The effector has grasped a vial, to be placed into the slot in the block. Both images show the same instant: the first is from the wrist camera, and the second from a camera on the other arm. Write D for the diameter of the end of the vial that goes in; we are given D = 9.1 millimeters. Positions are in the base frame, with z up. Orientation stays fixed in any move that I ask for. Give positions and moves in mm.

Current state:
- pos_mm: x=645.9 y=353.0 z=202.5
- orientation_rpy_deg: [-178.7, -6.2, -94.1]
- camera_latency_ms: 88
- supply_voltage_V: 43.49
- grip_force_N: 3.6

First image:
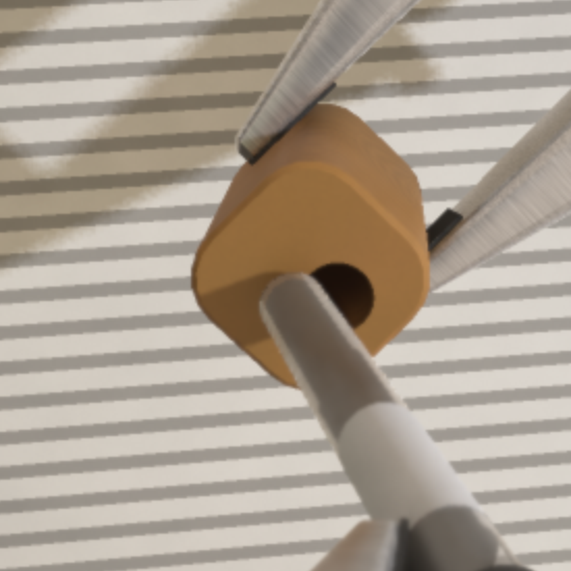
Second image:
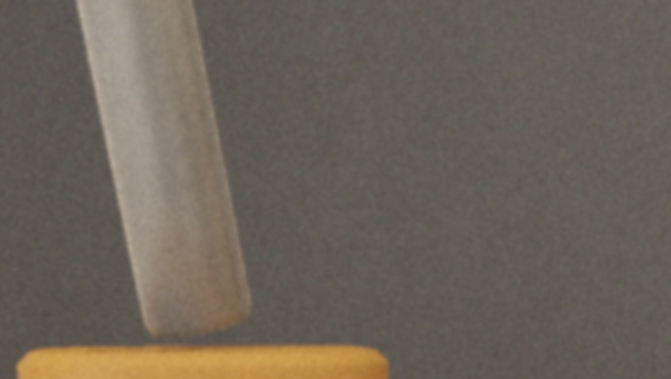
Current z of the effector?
202.5

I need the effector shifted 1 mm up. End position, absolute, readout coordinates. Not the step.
x=645.9 y=353.0 z=203.5
